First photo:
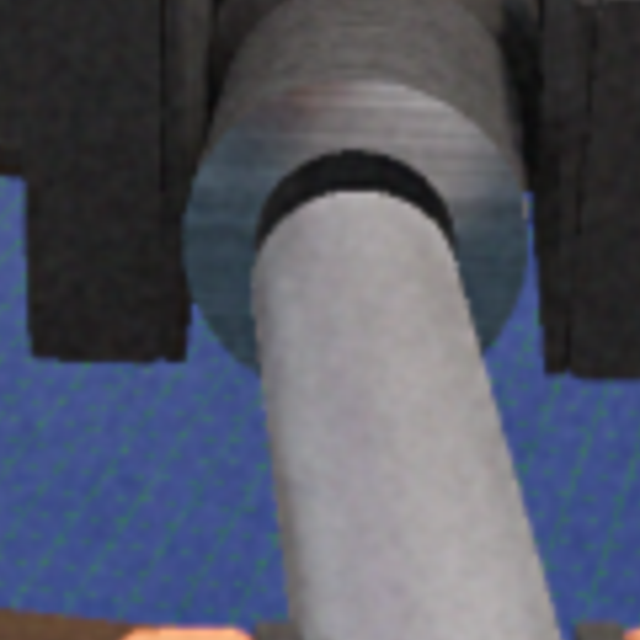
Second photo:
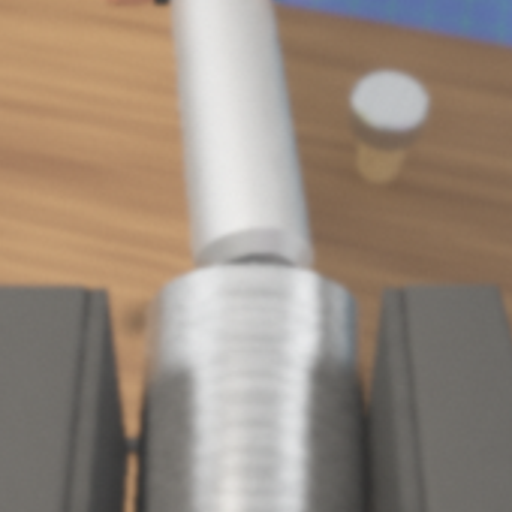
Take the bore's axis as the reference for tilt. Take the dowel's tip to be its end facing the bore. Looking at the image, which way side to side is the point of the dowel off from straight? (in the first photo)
Left
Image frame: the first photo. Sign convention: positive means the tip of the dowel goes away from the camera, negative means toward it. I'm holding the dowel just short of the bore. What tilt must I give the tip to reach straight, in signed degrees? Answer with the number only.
4
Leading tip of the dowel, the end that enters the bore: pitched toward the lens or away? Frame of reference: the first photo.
Toward the lens
